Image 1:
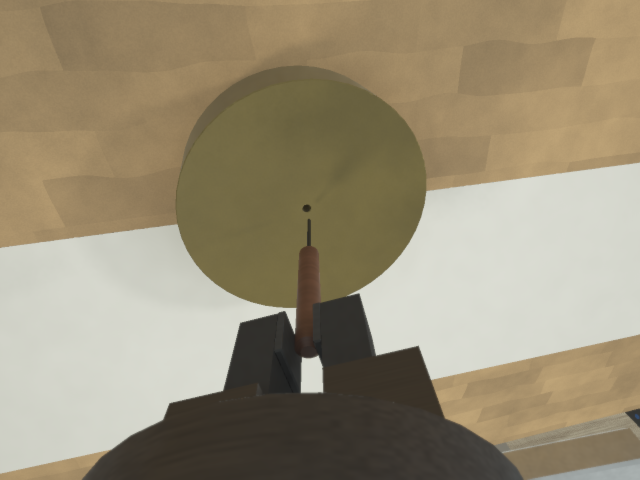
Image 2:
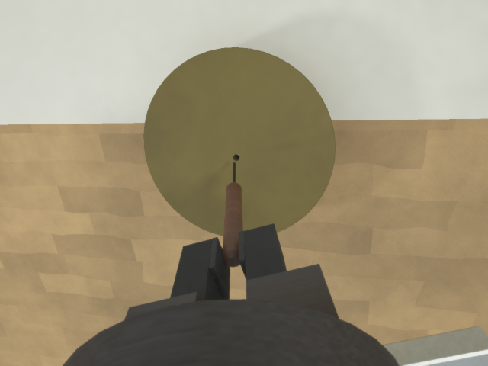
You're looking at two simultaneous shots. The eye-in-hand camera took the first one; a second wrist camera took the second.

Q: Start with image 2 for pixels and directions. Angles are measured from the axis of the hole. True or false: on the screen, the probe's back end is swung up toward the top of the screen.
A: False
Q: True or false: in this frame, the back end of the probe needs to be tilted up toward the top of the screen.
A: True
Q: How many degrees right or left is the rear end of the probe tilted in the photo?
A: 11° right.
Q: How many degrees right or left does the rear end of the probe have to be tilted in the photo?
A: 11° left.
